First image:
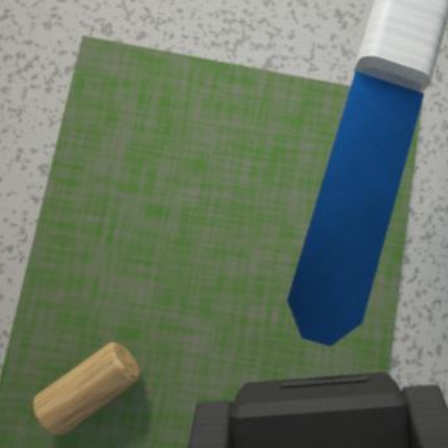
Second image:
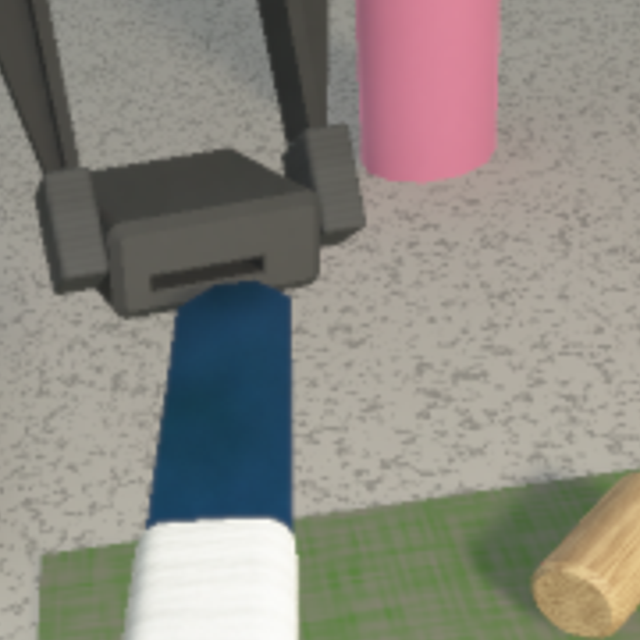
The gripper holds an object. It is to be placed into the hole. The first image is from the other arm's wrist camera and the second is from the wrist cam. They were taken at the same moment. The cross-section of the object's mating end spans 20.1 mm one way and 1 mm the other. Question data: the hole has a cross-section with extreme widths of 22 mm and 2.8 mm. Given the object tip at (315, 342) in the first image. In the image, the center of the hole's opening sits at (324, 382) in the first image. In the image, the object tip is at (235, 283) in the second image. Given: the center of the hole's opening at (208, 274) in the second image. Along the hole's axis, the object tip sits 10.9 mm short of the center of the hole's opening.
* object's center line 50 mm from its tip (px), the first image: (367, 160)
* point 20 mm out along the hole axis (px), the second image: (245, 306)
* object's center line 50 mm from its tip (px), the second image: (223, 446)
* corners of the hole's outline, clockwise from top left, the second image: (152, 277), (263, 257), (263, 272), (153, 292)
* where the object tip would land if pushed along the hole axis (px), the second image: (215, 267)
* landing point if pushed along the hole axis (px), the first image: (319, 384)
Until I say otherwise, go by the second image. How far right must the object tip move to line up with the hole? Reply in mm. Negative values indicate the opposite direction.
-1.3
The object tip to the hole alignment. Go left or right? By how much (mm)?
left, 1.3 mm
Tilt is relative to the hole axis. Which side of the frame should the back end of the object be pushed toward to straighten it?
Right
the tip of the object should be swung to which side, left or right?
left
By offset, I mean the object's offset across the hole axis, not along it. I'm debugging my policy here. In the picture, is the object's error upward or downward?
Upward
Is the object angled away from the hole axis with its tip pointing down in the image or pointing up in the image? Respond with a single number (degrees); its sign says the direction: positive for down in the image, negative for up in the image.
-12
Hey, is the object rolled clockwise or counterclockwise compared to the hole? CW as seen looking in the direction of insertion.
counterclockwise
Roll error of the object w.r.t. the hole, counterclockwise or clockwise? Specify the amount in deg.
counterclockwise, 6°
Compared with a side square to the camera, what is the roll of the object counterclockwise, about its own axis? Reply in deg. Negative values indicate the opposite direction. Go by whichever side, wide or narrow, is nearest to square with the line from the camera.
+9
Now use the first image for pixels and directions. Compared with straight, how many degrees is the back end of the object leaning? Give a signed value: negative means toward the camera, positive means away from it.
+11°
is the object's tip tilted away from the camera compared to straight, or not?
no
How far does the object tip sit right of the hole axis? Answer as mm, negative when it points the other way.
-1.4
